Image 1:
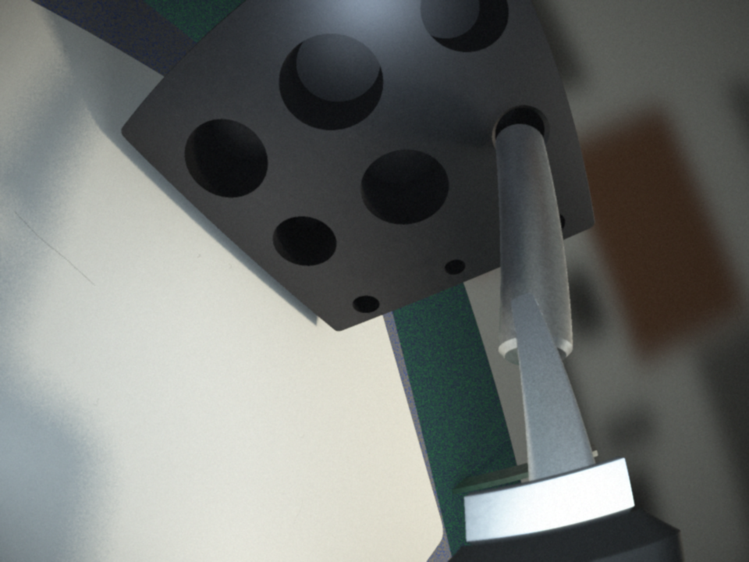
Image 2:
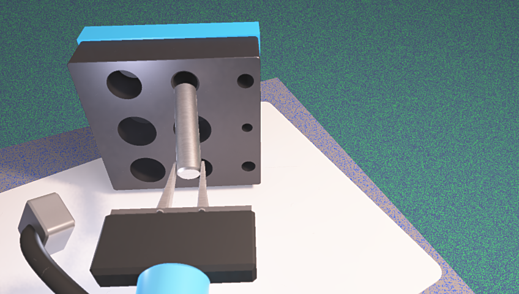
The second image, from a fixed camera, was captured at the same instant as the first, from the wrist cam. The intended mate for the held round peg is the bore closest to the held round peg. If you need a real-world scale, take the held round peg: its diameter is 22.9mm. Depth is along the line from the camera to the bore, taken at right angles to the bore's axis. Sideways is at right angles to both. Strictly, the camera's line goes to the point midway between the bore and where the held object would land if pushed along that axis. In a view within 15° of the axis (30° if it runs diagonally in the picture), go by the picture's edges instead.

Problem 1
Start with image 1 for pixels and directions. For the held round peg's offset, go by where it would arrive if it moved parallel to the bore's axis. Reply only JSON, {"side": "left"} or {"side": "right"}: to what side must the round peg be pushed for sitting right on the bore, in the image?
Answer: {"side": "right"}

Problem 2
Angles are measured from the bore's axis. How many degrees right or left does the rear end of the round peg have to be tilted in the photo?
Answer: 18° right.

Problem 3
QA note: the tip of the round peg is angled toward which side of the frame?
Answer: Right
